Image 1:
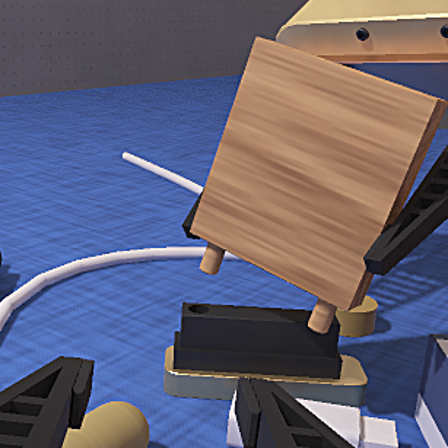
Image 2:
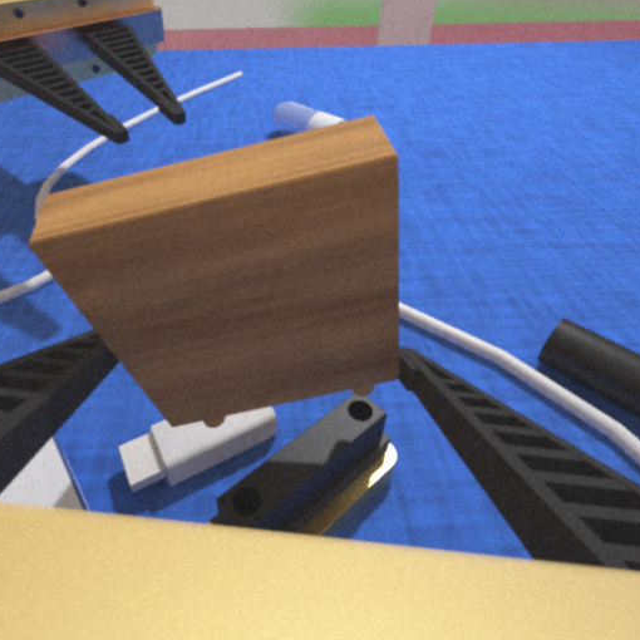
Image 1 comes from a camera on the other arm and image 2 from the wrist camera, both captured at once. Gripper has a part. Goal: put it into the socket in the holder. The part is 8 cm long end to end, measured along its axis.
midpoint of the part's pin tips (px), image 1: [260, 299]
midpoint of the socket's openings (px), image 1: [259, 312]
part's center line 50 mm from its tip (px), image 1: [313, 160]
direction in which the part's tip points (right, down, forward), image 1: [-0.30, 0.90, 0.31]
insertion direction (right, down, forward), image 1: [-0.06, 0.94, 0.32]
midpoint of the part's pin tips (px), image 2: [288, 402]
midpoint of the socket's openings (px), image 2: [308, 452]
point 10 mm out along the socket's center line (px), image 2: [309, 431]
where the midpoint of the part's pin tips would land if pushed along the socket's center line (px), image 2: [287, 422]
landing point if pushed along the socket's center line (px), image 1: [257, 325]
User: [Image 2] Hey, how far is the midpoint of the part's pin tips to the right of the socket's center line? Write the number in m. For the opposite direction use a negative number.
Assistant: -0.0064
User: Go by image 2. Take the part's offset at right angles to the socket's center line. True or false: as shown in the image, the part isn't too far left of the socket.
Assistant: False
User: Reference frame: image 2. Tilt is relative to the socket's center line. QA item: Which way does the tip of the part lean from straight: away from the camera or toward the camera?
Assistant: The tip leans 10° away from the camera.
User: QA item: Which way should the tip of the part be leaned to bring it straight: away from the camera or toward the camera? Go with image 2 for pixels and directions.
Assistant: The tip should be leaned 10° toward the camera.
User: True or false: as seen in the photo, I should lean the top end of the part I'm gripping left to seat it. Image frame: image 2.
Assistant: False
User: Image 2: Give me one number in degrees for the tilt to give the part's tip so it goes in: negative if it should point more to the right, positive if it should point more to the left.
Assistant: +10°
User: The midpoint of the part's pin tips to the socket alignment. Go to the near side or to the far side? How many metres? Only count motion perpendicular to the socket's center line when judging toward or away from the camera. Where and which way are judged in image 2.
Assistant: near side, 0.0092 m
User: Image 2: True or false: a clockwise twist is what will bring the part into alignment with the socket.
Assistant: False
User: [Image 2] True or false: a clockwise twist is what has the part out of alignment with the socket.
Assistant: True
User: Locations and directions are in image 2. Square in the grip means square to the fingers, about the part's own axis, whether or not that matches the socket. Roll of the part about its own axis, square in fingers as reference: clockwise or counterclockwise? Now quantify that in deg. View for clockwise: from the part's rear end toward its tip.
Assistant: counterclockwise, 11°
